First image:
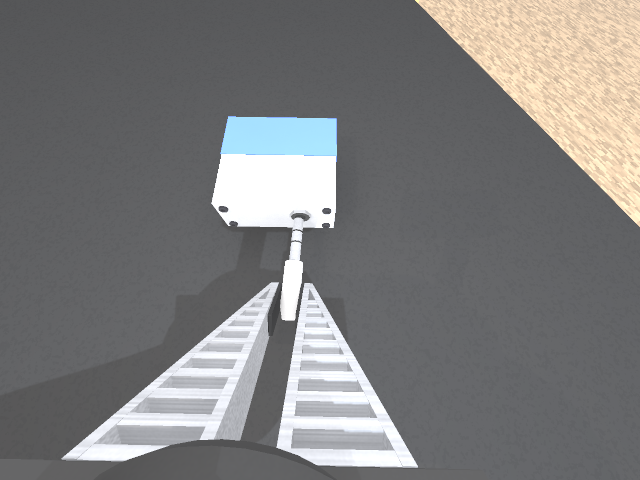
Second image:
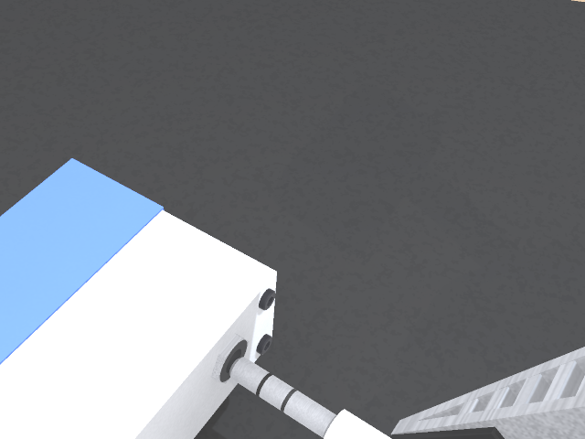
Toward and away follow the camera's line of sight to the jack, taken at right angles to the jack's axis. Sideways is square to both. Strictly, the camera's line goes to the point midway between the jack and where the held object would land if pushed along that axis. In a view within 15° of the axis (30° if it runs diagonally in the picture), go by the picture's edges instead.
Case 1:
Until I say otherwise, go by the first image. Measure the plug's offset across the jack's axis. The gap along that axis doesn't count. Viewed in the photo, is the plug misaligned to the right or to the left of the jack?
Left
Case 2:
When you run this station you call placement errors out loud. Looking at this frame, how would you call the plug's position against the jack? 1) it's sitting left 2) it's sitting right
1
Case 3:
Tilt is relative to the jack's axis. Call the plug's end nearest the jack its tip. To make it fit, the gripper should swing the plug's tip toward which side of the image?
Left
